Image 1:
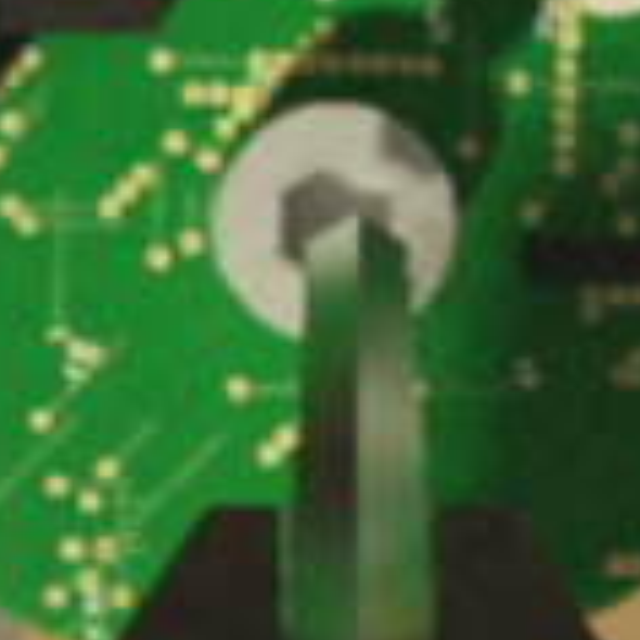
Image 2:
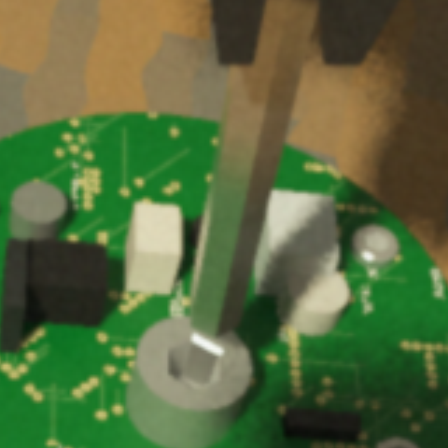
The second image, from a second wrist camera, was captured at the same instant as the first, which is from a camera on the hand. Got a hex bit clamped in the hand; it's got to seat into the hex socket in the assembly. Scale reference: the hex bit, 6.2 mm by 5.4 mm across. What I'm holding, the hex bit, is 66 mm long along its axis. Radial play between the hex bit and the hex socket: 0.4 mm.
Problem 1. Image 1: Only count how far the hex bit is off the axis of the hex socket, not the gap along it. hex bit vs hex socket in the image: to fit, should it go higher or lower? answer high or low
high

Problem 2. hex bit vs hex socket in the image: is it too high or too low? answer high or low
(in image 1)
low

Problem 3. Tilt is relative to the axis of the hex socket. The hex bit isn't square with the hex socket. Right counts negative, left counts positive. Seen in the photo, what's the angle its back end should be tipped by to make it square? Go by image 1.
-6°

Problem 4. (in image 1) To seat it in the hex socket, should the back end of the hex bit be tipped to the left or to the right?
right

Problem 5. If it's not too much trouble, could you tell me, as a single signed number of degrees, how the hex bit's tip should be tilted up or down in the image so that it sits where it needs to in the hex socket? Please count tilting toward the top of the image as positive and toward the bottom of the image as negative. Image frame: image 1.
-12°

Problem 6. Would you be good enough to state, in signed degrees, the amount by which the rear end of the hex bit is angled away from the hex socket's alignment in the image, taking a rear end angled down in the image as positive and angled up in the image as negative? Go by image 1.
+12°

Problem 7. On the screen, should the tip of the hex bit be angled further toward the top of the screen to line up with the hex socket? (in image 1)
No
